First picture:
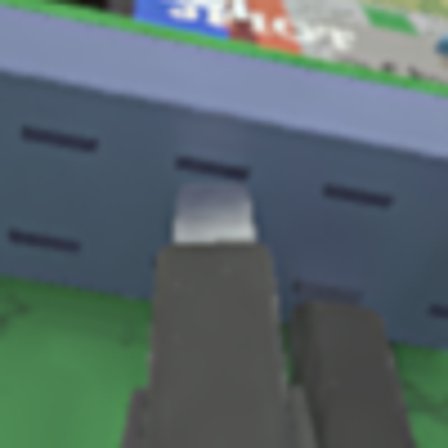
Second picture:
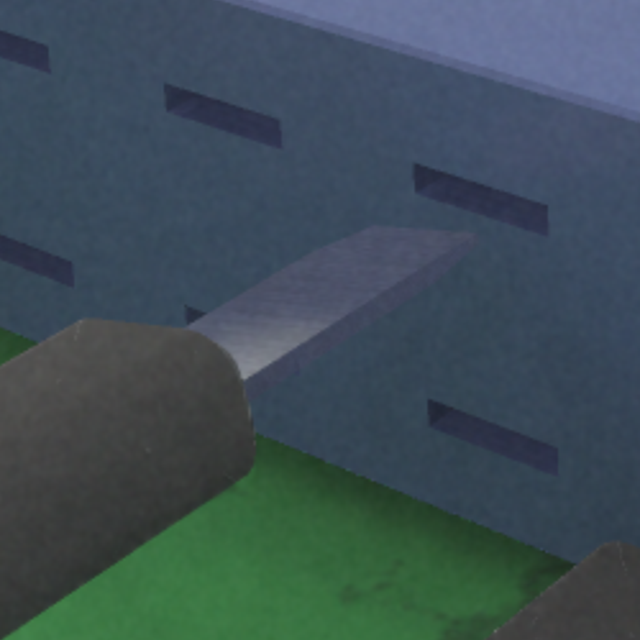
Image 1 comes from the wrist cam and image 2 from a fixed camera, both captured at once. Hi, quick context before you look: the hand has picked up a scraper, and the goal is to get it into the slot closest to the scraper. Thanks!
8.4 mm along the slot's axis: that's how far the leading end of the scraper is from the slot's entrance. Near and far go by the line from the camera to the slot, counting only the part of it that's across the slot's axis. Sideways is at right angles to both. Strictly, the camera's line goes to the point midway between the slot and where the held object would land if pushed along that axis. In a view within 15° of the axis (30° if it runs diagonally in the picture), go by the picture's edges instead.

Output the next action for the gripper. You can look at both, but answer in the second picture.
Twist the scraper 13.0° clockwise, as seen from its tail end. Then guide it straight in.

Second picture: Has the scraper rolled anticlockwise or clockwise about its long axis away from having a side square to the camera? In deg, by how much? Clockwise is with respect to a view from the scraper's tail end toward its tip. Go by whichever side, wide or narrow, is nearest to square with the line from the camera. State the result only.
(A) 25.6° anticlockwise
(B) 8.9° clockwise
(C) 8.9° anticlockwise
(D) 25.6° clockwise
D
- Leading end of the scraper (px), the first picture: [212, 186]
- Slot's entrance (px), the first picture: [212, 168]
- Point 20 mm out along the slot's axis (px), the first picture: [212, 211]
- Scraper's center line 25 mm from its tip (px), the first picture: [214, 245]
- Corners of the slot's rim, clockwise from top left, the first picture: [177, 155], [250, 169], [246, 182], [174, 168]
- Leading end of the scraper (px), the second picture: [425, 234]
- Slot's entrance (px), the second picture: [479, 199]
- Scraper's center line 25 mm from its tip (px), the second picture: [241, 347]
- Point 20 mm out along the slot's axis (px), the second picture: [342, 284]
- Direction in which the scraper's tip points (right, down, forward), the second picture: [0.60, -0.30, 0.74]
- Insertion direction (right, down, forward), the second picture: [0.60, -0.30, 0.74]
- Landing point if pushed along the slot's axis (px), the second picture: [480, 199]
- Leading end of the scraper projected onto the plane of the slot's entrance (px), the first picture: [212, 169]
